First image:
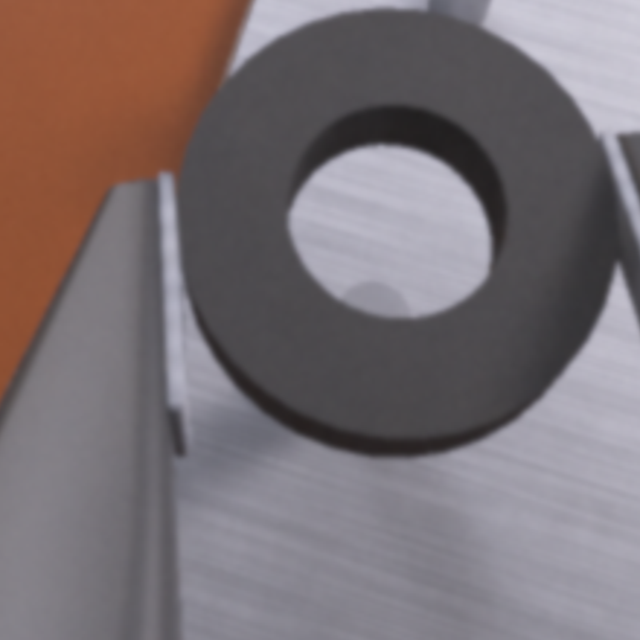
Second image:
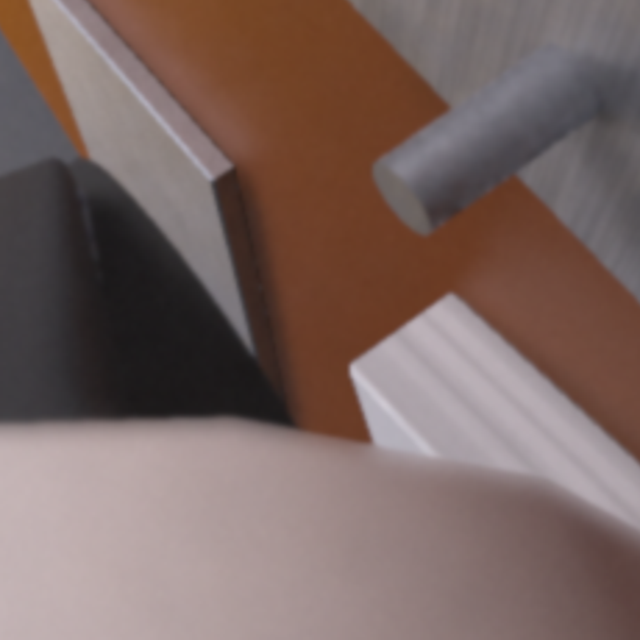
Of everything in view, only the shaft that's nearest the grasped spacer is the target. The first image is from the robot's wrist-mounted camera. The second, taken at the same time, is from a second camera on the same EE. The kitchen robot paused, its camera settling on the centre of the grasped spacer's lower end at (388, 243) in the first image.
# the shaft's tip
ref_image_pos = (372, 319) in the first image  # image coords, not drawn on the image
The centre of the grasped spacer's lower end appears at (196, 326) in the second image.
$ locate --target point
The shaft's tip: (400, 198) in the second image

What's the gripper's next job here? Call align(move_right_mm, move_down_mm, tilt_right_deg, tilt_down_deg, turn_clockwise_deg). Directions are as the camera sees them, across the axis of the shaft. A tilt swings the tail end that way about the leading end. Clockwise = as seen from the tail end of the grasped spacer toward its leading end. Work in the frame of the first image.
align(0.1, 1.2, 0, 0, 0)
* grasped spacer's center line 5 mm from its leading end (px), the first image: (393, 223)
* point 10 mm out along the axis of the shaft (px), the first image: (381, 289)
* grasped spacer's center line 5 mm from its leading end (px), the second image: (142, 363)
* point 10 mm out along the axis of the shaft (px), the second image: (297, 271)
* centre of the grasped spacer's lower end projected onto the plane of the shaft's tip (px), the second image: (390, 190)
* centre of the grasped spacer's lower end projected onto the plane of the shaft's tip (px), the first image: (370, 305)
